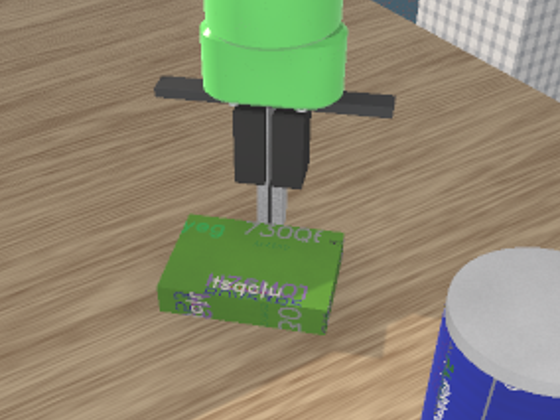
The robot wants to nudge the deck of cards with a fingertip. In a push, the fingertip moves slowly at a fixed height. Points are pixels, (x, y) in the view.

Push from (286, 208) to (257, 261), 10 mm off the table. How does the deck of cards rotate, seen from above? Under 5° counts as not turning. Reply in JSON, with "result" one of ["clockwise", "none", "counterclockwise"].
{"result": "none"}
